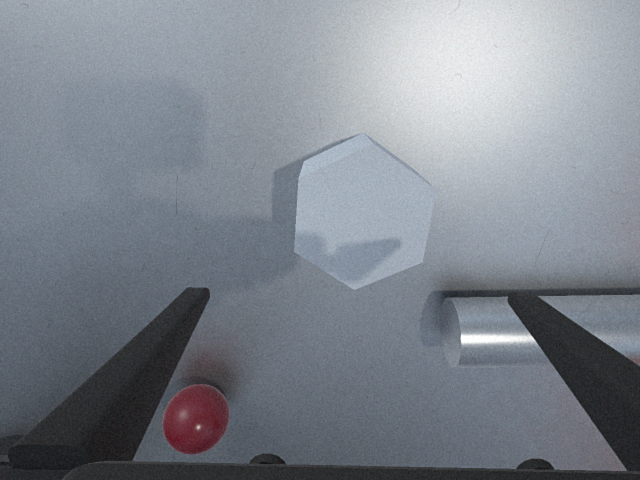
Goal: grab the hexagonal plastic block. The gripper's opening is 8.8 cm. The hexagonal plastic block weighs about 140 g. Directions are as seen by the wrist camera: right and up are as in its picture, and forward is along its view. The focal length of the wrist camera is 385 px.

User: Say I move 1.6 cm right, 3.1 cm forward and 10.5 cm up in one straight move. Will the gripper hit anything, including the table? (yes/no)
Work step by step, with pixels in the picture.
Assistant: Path of the gripper's tip: [358, 295] to [392, 2]
Height above the table: 11.6 cm to 4.9 cm
Nothing is in the way.
Answer: no

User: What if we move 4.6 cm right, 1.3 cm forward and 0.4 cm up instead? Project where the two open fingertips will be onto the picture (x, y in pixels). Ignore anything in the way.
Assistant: [361, 275] and [630, 278]

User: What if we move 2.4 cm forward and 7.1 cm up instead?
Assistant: [229, 85] and [474, 87]

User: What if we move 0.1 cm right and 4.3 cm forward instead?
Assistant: [242, 278] and [458, 281]
